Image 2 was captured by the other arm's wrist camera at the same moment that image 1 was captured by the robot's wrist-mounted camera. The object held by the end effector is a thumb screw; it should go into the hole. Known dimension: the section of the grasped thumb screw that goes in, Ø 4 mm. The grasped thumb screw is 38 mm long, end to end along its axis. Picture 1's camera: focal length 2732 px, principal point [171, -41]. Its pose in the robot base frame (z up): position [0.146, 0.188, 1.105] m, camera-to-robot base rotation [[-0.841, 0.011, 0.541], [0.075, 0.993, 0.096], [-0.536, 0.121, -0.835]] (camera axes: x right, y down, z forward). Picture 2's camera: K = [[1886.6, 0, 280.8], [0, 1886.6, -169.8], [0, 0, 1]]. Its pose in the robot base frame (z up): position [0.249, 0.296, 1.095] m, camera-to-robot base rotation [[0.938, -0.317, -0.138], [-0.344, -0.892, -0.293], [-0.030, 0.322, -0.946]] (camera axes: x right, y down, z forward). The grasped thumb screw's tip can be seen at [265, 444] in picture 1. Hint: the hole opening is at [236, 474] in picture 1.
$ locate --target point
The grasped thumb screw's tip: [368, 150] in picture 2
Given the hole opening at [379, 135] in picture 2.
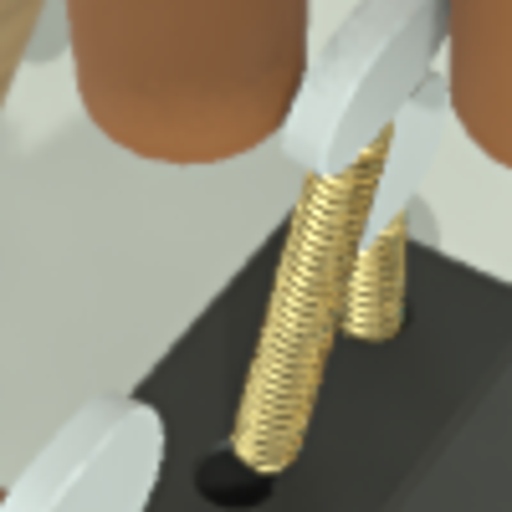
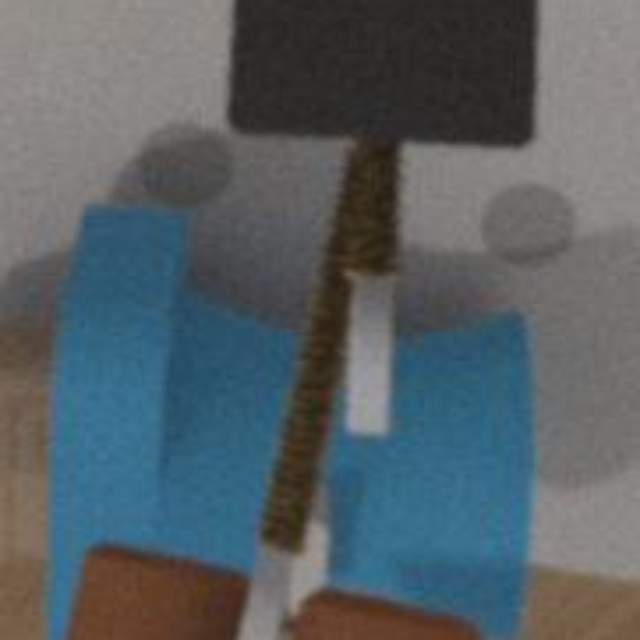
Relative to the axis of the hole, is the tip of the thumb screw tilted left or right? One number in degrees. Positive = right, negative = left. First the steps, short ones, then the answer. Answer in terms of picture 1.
Tip at [265, 444]
30 mm back along its center line: [362, 108]
If it were straight, that would be at [267, 68]
The difference has a component of 94.3 px right
At about 19.39 px/mm, that's 94.3 / 19.39 = 4.9 mm
Its tail end leans asin(4.9 / 30) = 9° that way, so its tip points left
Answer: -9
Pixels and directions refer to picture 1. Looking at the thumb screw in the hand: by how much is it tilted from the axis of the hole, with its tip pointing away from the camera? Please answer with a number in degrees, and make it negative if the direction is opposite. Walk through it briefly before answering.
If it were straight, the thumb screw would be seen about 40° from end-on
It's seen about 36° from end-on
Its tail end leans 40 - 36 = 4° towards the camera, so its tip points away from the camera
Answer: 4
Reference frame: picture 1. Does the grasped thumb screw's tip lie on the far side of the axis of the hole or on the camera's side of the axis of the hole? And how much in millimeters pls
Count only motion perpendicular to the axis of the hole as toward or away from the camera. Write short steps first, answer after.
Picture 1: tip at [265, 444], hole at [236, 474]
Picture 2: tip at [368, 150], hole at [379, 135]
Let g be the gap along the axis, d the offset away from picture 1's camera, and s the offset to the right in picture 1
s ≈ 1.7 mm
In picture 1 it looks 1.7 mm out along the axis: 0.63 g + 0.77 d - 0.01 s = 1.7
In picture 2 it looks 1.1 mm out along the axis: 1.0 g - 0.01 d - 0.01 s = 1.1
Solving: g = 1.1 mm, d = 1.3 mm
Answer: 1.3 mm to the far side
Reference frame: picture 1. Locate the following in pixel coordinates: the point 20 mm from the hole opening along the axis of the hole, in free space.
[235, 236]
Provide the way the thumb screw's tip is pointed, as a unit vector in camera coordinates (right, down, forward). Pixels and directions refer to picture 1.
[-0.14, 0.70, 0.70]
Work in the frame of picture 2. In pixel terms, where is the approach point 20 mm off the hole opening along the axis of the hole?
[366, 421]
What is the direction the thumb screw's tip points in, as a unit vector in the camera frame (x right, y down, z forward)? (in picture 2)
[0.23, -0.97, 0.11]
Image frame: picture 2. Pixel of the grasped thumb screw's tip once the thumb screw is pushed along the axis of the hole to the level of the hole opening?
[369, 135]
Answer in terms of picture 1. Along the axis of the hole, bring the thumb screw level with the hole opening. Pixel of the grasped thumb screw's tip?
[265, 457]
